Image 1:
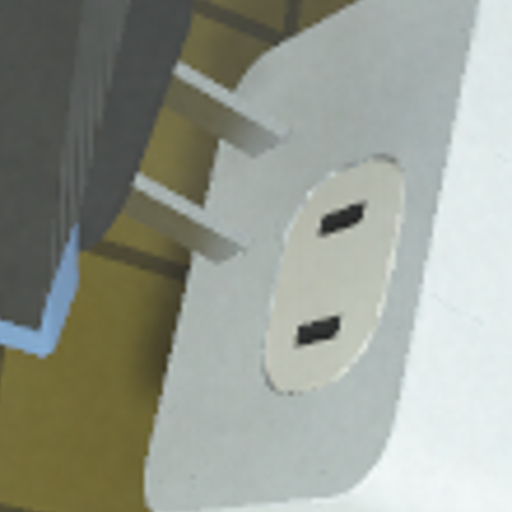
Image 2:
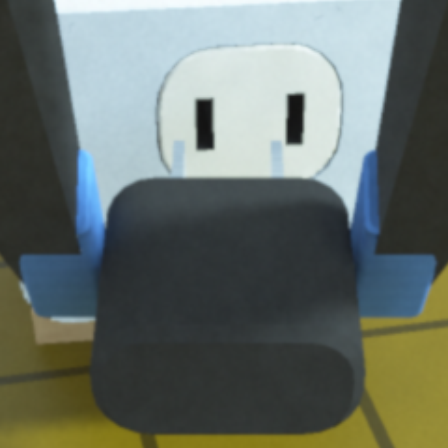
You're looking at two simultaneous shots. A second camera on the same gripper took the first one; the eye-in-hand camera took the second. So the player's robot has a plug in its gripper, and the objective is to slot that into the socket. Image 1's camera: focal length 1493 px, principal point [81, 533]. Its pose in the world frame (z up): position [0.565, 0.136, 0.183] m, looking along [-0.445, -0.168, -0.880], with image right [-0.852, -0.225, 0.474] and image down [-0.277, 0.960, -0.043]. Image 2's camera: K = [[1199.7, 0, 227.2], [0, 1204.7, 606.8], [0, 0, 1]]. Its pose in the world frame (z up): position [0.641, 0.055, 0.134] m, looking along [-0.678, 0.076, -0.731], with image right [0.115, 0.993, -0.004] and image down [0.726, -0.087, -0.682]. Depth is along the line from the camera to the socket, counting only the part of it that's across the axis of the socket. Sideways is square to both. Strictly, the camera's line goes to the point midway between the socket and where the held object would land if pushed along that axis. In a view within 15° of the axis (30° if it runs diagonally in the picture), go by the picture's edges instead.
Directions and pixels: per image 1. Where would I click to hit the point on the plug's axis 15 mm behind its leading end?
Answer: [134, 128]

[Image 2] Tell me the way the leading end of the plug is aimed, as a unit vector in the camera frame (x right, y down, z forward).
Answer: [0.00, -0.78, 0.63]

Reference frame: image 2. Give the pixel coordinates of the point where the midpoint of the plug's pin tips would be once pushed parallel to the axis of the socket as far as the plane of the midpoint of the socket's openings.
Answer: [218, 124]

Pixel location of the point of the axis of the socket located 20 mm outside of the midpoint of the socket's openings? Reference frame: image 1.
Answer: [173, 204]

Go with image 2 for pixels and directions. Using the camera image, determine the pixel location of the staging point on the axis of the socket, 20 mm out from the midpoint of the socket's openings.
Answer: [270, 193]

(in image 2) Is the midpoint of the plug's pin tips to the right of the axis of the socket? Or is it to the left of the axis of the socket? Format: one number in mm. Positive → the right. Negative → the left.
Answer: -4.3

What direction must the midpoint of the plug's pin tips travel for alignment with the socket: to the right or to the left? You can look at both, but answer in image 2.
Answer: Right

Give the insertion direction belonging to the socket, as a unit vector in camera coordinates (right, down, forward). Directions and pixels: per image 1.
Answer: [0.85, 0.28, 0.44]

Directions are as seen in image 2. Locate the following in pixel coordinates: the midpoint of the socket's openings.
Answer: [250, 122]

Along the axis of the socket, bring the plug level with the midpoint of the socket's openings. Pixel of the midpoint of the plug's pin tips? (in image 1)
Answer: [337, 236]

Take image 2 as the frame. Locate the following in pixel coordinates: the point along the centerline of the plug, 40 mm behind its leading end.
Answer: [227, 357]

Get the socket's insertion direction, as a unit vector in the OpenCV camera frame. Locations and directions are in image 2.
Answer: [-0.12, -0.73, 0.68]

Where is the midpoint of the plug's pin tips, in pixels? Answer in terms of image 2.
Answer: [227, 161]

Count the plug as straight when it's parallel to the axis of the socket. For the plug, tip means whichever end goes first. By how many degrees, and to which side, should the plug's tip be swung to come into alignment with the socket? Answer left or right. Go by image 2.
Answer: 7.5 degrees, left

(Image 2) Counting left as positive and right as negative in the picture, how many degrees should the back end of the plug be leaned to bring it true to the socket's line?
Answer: -7.5°

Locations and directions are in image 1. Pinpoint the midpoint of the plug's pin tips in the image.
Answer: [256, 198]

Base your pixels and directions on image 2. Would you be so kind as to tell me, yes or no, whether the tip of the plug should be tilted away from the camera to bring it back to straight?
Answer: Yes

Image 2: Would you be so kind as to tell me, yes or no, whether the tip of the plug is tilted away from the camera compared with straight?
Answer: No

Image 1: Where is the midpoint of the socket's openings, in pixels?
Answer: [329, 275]

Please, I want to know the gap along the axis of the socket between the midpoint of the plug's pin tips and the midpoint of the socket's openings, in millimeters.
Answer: 10.8 mm

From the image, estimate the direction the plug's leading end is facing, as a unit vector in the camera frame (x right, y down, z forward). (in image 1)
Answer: [0.85, 0.38, 0.36]
